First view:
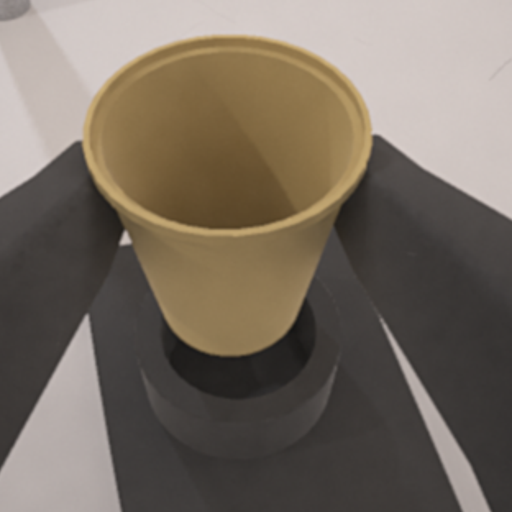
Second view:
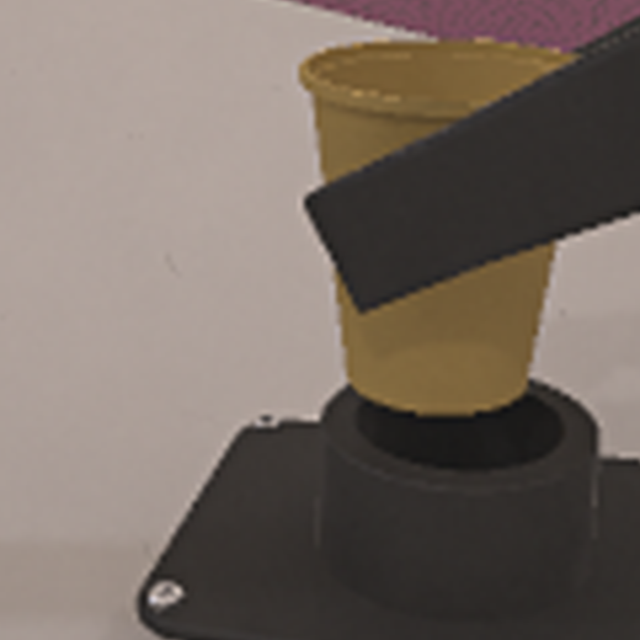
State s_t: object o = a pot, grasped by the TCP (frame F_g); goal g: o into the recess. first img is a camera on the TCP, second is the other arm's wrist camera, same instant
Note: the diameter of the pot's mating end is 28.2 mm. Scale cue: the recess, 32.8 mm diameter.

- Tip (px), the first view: x=230, y=294
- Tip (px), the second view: x=435, y=374
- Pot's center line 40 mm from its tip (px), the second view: x=446, y=125
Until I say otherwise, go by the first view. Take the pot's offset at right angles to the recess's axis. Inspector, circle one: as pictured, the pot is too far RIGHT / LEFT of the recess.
Left
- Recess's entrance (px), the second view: x=458, y=421
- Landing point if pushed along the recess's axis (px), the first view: x=231, y=313
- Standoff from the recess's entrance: 8 mm
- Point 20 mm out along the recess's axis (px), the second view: x=464, y=302
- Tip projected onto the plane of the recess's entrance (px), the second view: x=434, y=419
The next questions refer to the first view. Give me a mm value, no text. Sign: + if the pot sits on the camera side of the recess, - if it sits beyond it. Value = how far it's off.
-4
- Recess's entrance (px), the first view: x=238, y=328
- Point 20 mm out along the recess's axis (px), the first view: x=237, y=276
